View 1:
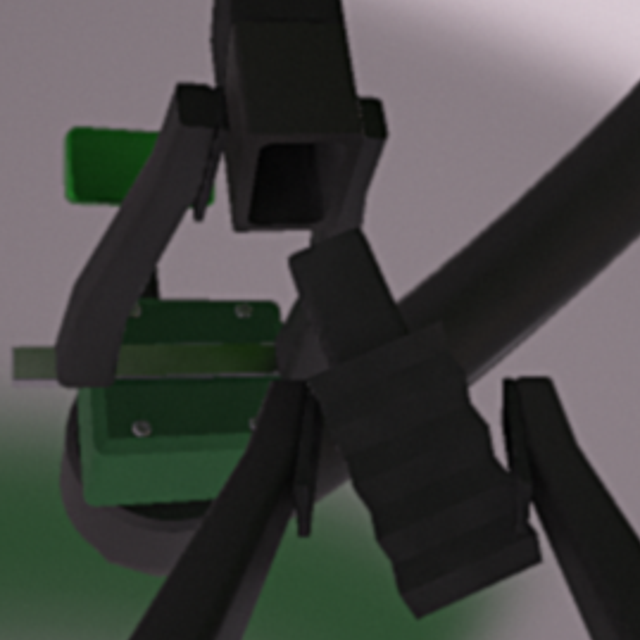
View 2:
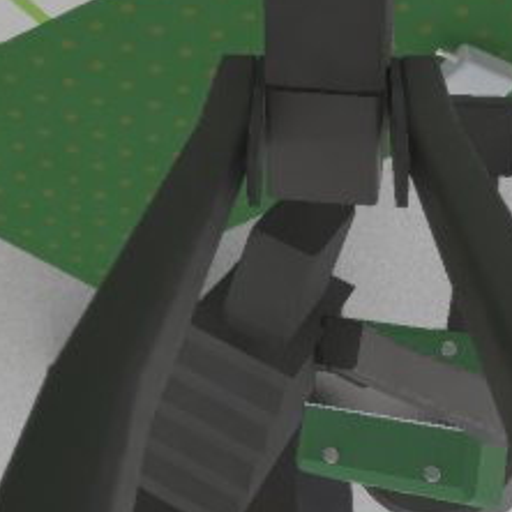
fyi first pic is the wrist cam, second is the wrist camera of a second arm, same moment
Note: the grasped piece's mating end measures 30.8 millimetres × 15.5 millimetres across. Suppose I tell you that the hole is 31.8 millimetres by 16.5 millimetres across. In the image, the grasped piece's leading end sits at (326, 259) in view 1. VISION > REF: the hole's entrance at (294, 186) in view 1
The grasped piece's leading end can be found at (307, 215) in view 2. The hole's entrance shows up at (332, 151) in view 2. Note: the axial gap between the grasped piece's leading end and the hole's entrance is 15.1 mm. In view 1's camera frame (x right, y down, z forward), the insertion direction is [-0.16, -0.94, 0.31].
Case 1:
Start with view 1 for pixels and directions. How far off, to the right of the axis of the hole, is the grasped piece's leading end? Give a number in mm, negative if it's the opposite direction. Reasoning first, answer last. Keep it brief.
Tip at (326, 259), hole at (294, 186)
Gap along the axis ≈ 15.1 mm
Pushed straight in, it lands at (316, 192)
Its miss has a component of 21.3 px right
Scale that way ≈ 5.04 px/mm
Offset = 21.3 / 5.04 = 4.2 mm
=> 4.2
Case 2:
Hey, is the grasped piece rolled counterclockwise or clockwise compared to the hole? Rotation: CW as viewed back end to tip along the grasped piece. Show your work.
Across its tip, its midline runs from (292, 274) to (361, 245)
Matched to the hole, that would run from (292, 271) to (360, 248)
So it's rolled about 14° counterclockwise
=> counterclockwise
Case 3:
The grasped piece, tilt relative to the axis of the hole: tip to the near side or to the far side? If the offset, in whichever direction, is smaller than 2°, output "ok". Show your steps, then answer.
If it were straight, the grasped piece would be seen about 64° from end-on
It's seen about 76° from end-on
Its back end leans 76 - 64 = 12° to the far side, so its tip points to the near side
=> near side
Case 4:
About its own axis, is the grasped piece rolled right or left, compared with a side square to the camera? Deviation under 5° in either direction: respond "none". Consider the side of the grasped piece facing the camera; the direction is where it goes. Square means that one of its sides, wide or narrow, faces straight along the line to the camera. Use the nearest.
none
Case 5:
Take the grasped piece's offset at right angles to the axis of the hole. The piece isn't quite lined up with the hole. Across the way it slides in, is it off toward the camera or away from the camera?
away
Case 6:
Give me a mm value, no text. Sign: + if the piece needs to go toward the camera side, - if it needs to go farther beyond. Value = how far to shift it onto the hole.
3.4
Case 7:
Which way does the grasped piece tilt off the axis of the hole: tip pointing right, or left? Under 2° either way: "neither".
left
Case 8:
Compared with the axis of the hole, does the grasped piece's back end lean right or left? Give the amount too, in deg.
right, 15°
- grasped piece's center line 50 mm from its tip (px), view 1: (429, 492)
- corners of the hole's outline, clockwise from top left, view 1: (259, 142), (348, 141), (324, 223), (246, 226)
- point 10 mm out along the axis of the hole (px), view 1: (300, 231)
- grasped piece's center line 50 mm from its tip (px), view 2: (240, 394)
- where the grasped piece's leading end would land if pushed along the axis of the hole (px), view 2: (307, 156)
